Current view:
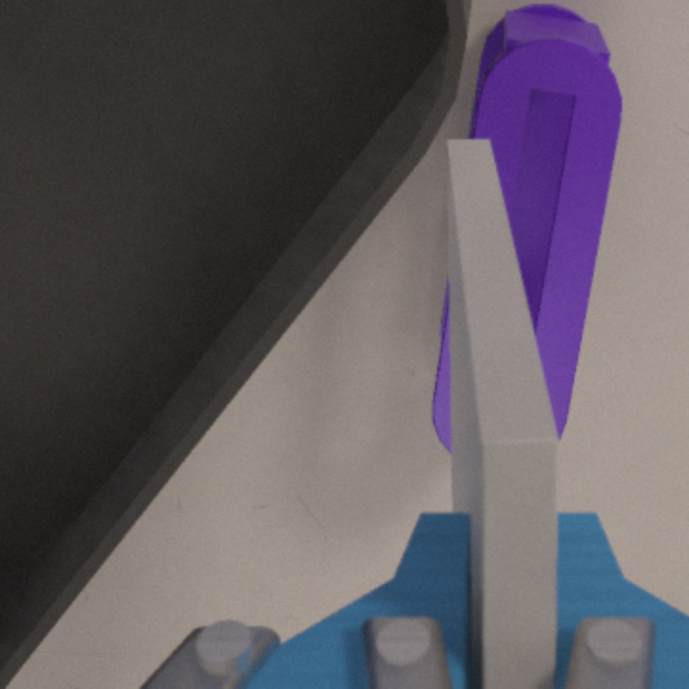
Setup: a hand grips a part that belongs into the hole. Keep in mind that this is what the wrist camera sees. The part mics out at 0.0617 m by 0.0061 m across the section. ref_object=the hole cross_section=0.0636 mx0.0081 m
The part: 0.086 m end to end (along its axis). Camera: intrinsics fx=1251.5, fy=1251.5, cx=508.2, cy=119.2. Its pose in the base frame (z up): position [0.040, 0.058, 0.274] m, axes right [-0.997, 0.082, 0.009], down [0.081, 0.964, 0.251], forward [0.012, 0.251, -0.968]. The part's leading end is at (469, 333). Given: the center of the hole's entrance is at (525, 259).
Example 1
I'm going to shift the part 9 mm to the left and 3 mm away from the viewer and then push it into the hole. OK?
No. That move goes the wrong way. Tilt the part's rear end 4 degrees to the left, pivoting on its leading end. Twist it 9 degrees clockwise, as seen from its rear end. Move the part 9 mm to the right and 3 mm away from the viewer. Then guide it straight in.
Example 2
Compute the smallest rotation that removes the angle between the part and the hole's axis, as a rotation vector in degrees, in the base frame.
[1, 4, 0]
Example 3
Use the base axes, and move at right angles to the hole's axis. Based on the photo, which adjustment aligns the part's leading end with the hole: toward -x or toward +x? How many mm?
-x, 9 mm
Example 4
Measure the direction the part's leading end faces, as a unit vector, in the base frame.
[0.07, -0.02, -1.00]
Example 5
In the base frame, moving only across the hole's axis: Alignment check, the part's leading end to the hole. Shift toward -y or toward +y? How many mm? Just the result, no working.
+y, 4 mm
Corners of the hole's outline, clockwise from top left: (531, 88), (576, 95), (521, 419), (478, 413)
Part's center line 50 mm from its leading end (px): (491, 523)
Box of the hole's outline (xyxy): [478, 88, 576, 419]
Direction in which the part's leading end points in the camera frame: [-0.08, -0.27, 0.96]
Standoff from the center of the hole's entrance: 39 mm
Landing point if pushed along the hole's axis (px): (474, 245)
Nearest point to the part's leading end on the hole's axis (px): (531, 350)
